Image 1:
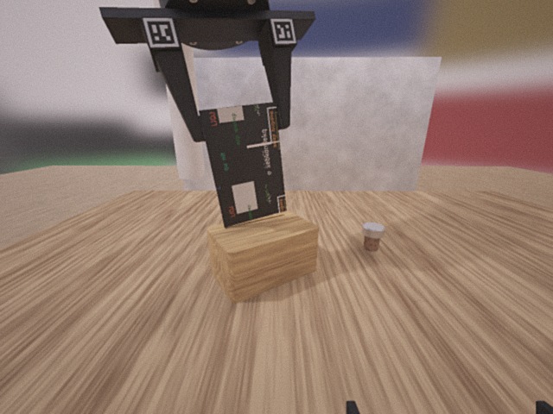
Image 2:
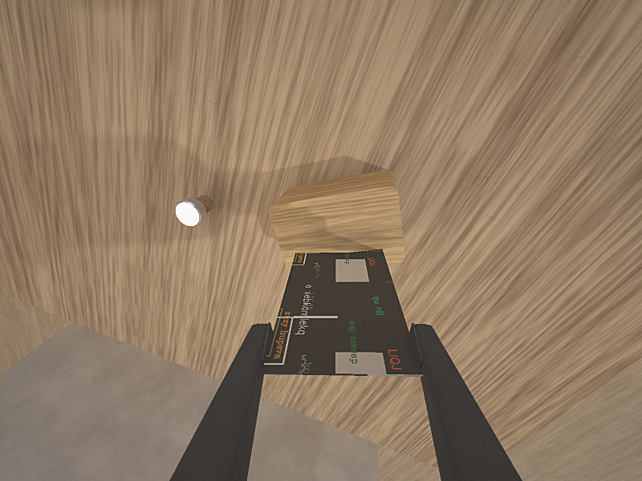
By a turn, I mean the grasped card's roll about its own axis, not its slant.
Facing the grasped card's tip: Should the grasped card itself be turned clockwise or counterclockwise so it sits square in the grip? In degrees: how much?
0 deg
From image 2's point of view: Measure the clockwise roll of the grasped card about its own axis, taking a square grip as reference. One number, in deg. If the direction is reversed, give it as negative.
0
